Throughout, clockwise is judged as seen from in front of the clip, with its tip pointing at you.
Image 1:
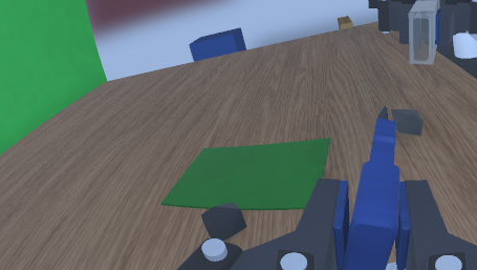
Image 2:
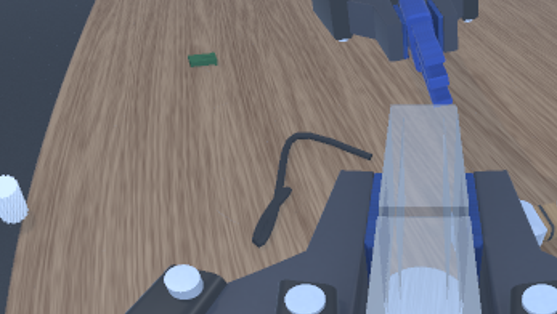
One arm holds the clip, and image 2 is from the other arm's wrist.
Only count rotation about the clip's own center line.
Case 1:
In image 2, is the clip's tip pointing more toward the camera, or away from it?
Toward
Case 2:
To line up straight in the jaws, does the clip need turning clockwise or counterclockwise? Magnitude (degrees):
Clockwise, 7.4°
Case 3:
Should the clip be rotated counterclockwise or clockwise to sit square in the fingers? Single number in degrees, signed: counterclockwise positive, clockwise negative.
-7.4
